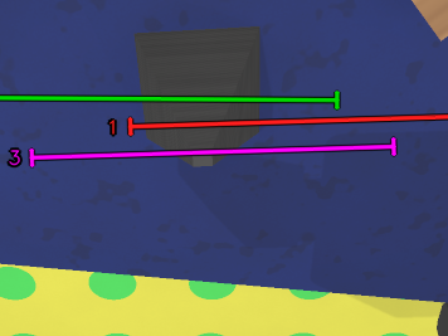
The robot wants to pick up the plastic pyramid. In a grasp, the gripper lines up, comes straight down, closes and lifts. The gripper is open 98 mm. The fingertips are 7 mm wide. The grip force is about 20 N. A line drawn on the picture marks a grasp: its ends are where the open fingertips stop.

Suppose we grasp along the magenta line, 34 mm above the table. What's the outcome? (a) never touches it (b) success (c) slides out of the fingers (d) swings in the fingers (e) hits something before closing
b
